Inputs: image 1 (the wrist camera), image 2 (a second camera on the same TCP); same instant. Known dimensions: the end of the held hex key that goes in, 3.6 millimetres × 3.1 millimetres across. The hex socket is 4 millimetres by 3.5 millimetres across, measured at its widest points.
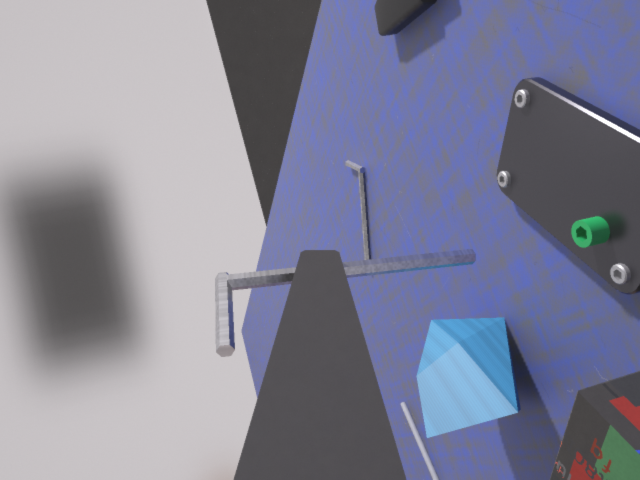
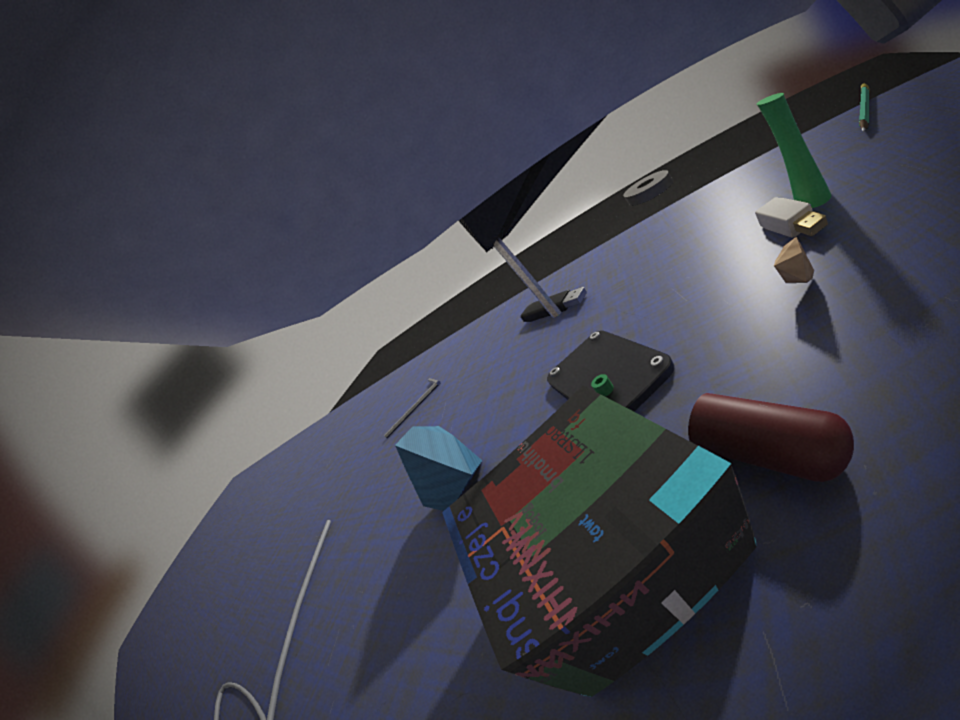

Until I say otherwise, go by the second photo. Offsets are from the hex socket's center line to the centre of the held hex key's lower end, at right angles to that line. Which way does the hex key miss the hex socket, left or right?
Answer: right
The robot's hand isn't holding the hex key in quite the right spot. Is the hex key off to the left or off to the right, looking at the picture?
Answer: It's off to the right.
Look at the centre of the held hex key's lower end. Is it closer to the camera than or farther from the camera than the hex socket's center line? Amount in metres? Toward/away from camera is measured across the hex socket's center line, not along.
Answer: 0.000 m
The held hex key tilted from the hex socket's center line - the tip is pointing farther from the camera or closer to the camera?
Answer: closer
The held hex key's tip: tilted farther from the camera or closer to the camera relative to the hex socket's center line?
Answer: closer
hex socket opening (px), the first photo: (581, 234)
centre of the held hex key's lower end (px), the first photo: (473, 256)
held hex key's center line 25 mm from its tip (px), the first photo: (365, 267)
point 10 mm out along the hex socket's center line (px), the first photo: (547, 241)
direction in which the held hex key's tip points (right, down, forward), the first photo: [0.99, -0.10, 0.12]
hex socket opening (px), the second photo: (599, 380)
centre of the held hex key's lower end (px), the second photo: (557, 315)
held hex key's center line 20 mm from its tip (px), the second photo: (519, 269)
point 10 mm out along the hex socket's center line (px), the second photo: (585, 361)
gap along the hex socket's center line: 0.031 m
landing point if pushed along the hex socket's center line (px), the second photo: (601, 379)
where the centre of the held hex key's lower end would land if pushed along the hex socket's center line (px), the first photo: (583, 231)
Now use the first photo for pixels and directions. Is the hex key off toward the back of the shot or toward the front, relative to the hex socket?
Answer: Toward the front
